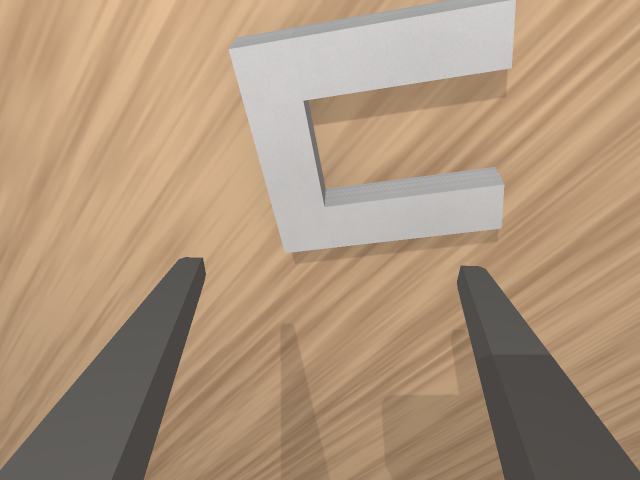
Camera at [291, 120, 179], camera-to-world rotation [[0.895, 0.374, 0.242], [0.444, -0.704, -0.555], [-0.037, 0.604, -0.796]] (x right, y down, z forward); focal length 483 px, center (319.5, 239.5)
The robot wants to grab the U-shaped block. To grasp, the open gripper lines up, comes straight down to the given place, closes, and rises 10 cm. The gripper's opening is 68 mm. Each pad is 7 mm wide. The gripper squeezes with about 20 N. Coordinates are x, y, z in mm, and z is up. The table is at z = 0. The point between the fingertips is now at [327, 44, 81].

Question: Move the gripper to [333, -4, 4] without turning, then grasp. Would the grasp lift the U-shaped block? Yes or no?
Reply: No

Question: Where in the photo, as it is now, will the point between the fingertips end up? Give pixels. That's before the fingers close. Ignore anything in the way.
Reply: [297, 234]
